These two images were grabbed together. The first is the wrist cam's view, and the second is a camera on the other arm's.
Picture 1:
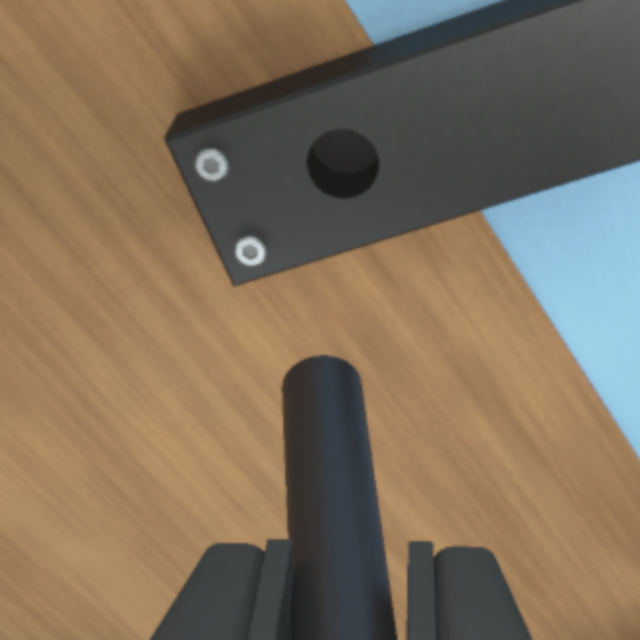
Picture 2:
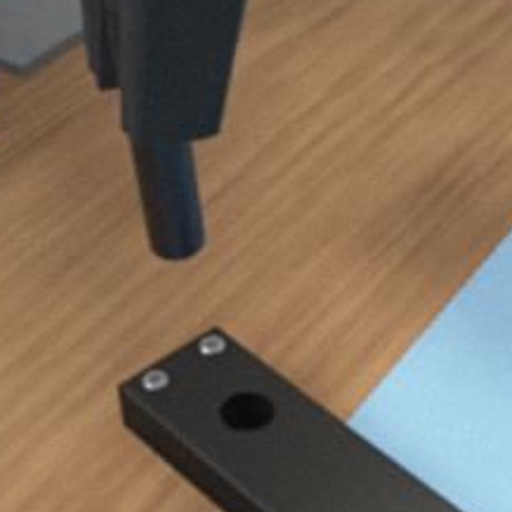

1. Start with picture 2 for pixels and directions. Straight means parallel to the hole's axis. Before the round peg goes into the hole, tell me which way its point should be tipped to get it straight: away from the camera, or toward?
Toward

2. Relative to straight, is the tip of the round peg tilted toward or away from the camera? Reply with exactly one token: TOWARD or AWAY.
AWAY

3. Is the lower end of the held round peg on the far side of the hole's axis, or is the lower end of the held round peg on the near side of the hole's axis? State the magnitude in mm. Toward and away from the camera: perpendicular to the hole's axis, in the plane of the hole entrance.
Near side, 3 mm

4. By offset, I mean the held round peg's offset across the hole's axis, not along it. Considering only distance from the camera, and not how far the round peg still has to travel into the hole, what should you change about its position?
Move it farther from the camera

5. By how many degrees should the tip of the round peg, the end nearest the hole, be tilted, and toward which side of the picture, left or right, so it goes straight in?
3° to the left

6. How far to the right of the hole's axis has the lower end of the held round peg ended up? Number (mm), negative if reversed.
-10

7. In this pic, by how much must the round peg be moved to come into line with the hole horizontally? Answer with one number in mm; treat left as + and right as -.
-10 mm
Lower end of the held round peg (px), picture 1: (322, 388)
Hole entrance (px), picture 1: (342, 164)
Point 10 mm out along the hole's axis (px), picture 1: (339, 190)
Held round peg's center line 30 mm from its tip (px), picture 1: (339, 583)
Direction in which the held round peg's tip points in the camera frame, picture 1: [-0.10, -0.63, 0.77]
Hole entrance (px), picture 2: (247, 411)
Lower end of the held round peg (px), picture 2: (177, 239)
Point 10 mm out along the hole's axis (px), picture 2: (245, 373)
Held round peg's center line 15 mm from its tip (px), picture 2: (166, 173)
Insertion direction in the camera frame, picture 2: [-0.07, 0.70, 0.71]
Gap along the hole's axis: 44 mm
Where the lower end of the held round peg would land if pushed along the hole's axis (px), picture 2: (195, 427)
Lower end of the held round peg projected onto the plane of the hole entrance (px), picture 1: (342, 230)

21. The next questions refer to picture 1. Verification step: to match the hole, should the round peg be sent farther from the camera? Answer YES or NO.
NO
